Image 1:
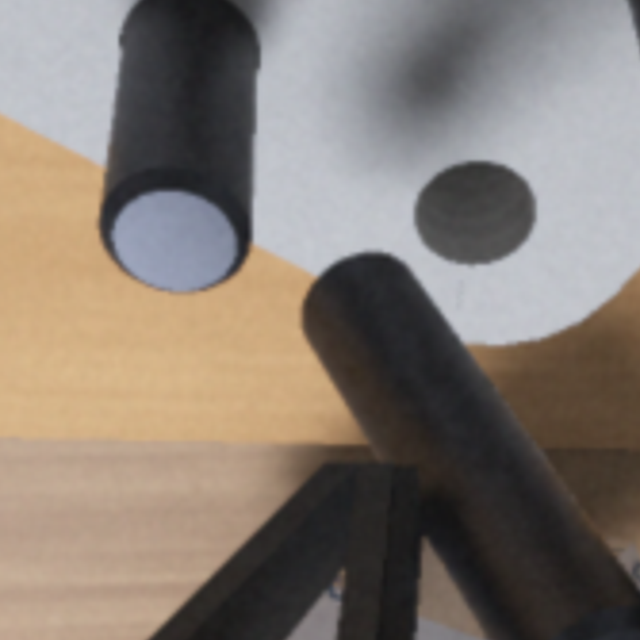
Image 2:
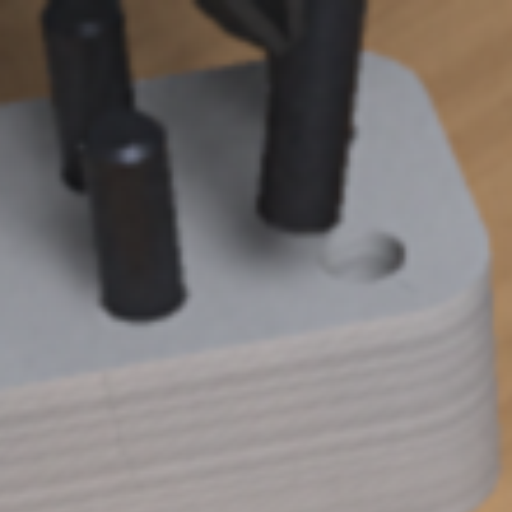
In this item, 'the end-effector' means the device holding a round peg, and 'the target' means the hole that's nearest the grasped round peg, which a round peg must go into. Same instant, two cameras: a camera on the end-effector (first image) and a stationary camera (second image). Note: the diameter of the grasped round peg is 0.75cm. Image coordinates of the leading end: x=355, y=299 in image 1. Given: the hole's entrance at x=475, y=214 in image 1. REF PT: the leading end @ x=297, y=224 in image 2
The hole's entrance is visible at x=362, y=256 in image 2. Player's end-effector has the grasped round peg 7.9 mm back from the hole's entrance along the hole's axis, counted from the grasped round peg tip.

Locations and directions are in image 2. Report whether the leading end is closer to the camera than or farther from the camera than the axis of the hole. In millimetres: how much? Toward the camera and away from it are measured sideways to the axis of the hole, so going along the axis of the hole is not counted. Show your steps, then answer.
Image 2: leading end at x=297, y=224, hole at x=362, y=256
Image 1: leading end at x=355, y=299, hole at x=475, y=214
Let g be the gap along the axis, d the offset away from image 2's camera, and s the offset to the right in image 2
s ≈ -5.4 mm
In image 2 it looks 3.1 mm out along the axis: 0.81 g + 0.58 d + 0.01 s = 3.1
In image 1 it looks 4.0 mm out along the axis: 0.59 g - 0.5 d + 0.63 s = 4.0
Solving: g = 7.9 mm, d = -5.5 mm
Answer: closer, 5.5 mm
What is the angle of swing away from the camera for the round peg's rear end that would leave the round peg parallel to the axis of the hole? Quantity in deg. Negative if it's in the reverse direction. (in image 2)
-17
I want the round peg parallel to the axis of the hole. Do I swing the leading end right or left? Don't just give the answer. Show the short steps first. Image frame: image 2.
Leading end at x=297, y=224
10 mm back along its center line: x=310, y=111
If it were straight, that would be at x=288, y=126
The difference has a component of 23.4 px right
At about 11.71 px/mm, that's 23.4 / 11.71 = 2.0 mm
Its rear end leans asin(2.0 / 10) = 12° that way, so its leading end points left
Answer: right
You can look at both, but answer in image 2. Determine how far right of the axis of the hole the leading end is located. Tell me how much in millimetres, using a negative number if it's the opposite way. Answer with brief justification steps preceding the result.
Leading end at x=297, y=224, hole at x=362, y=256
Gap along the axis ≈ 7.9 mm
Pushed straight in, it lands at x=304, y=298
Its miss has a component of 61.2 px left
Scale that way ≈ 11.26 px/mm
Offset = 61.2 / 11.26 = 5.4 mm
Answer: -5.4
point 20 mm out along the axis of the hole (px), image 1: x=502, y=436
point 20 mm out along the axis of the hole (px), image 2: x=346, y=62
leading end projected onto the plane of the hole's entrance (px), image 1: x=352, y=219
